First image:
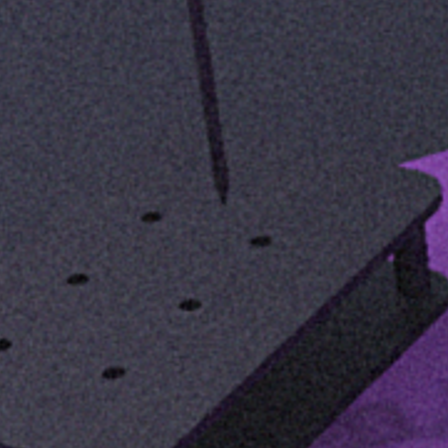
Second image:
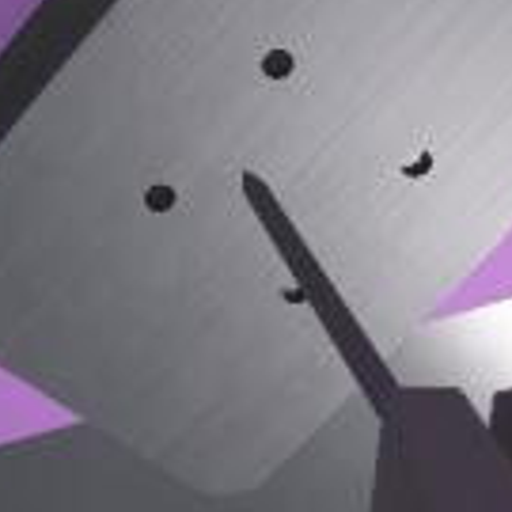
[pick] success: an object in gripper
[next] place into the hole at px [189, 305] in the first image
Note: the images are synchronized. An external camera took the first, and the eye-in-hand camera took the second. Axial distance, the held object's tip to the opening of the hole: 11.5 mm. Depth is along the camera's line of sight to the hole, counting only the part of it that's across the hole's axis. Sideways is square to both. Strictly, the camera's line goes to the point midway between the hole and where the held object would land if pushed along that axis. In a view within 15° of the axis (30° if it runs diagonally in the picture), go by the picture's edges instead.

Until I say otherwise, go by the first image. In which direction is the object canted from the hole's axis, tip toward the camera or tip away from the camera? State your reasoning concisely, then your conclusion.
If it were straight, the object would be seen about 62° from end-on
It's seen about 57° from end-on
Its tail end leans 62 - 57 = 5° toward the camera, so its tip points away from the camera
Answer: away
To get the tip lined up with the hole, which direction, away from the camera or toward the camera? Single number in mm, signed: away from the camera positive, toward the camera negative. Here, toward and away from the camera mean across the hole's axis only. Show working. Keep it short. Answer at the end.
The first image: tip at (224, 205), hole at (189, 305)
The second image: tip at (243, 171), hole at (278, 64)
Let g be the gap along the axis, d the offset away from the first image's camera, and s the offset to the right in the first image
s ≈ 6.5 mm
In the first image it looks 12.0 mm out along the axis: 0.87 g + 0.5 d = 12.0
In the second image it looks -7.7 mm across the axis (right is positive): -0.6 d - 0.8 s = -7.7
Solving: g = 11.4 mm, d = 4.2 mm
Answer: -4.2
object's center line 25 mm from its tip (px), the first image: (199, 35)
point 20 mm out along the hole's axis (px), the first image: (168, 168)
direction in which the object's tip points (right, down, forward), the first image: [0.05, 0.71, 0.70]
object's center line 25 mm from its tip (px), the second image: (371, 372)
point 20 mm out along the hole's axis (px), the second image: (366, 181)
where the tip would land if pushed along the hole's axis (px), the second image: (208, 105)
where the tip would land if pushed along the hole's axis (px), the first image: (236, 282)
